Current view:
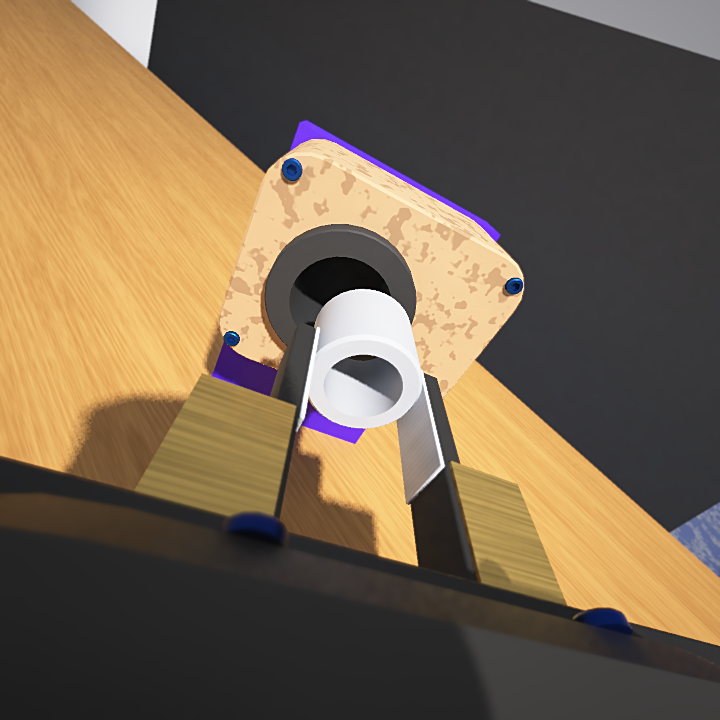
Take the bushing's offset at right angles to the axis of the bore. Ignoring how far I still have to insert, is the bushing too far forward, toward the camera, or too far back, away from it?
It's too far back.

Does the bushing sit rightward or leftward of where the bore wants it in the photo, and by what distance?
Rightward, 5.8 mm

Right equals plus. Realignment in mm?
-5.8 mm

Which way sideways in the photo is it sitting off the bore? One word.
right
